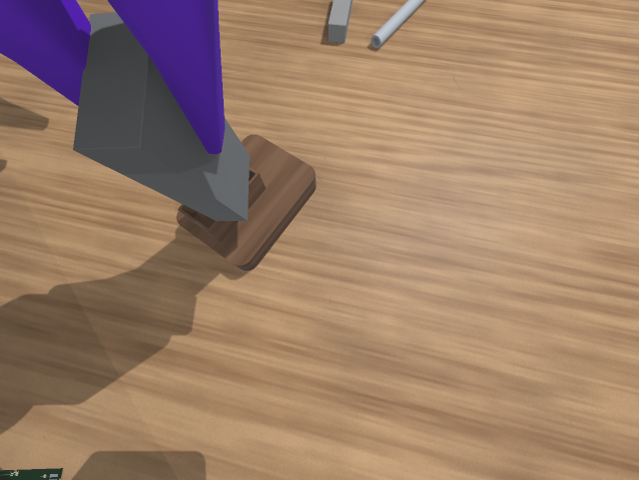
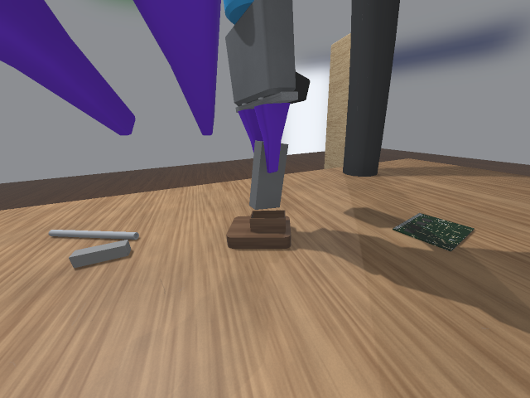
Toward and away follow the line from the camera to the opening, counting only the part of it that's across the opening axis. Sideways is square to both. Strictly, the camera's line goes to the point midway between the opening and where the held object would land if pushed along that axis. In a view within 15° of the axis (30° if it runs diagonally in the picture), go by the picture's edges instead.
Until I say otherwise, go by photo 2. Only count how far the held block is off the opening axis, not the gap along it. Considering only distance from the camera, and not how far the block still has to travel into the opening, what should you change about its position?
Move it closer to the camera
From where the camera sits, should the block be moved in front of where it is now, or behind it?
in front
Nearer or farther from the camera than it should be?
farther
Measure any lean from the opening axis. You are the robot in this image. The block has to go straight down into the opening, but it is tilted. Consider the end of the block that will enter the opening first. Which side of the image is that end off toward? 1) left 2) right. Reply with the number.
1
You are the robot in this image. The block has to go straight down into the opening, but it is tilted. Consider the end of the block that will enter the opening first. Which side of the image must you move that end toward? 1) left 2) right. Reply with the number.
2
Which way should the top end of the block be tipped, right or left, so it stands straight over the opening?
It should be tipped left.
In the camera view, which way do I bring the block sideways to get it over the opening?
To the right
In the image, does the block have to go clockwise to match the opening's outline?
Yes.
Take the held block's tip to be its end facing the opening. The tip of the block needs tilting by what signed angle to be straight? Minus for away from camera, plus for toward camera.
-4°
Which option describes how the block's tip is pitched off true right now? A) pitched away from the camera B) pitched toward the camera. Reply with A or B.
B
